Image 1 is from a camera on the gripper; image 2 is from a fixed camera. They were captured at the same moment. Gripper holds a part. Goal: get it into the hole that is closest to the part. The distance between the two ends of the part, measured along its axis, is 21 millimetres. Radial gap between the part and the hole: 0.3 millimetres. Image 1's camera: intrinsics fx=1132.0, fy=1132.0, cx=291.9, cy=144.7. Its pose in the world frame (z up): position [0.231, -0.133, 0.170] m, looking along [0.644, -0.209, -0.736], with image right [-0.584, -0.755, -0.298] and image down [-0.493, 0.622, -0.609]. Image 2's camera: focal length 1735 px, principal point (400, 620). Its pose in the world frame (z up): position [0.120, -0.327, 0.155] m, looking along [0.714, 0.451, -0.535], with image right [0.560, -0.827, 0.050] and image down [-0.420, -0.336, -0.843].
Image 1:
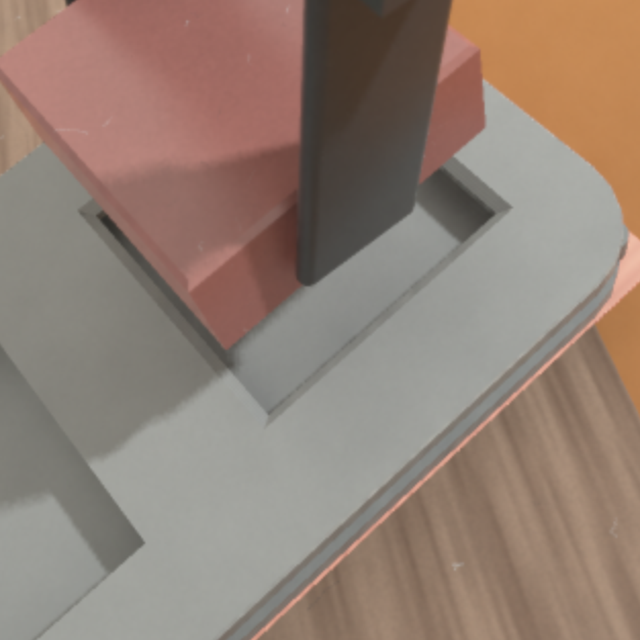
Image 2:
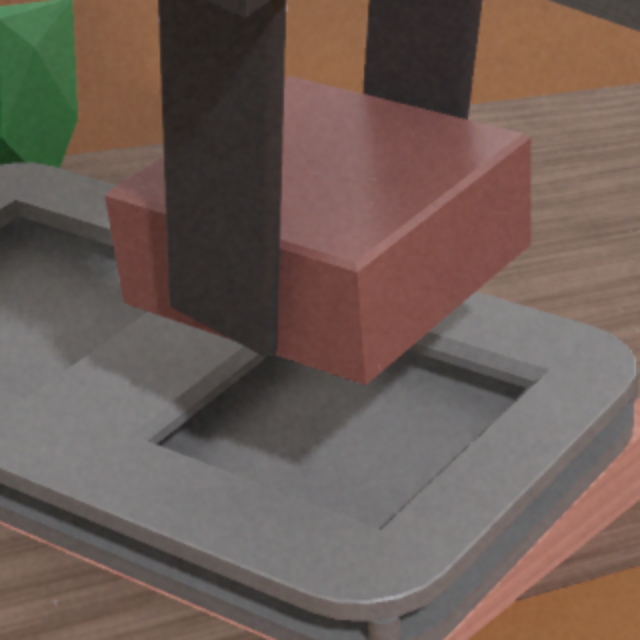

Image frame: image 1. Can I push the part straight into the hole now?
Yes. It's lined up and straight, so guide it straight in.

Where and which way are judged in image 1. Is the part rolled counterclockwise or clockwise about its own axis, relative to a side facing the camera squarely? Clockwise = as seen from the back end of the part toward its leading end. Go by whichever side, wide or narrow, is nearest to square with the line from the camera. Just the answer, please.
Counterclockwise
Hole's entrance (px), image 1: (286, 209)
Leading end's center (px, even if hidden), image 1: (254, 135)
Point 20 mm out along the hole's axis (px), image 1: (262, 150)
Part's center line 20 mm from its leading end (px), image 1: (223, 59)
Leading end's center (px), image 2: (330, 278)
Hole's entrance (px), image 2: (342, 401)
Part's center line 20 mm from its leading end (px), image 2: (320, 169)
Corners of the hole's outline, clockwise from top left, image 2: (145, 431), (312, 302), (534, 372), (377, 519)
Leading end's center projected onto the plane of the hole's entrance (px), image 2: (341, 401)
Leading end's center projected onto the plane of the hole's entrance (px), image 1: (285, 210)
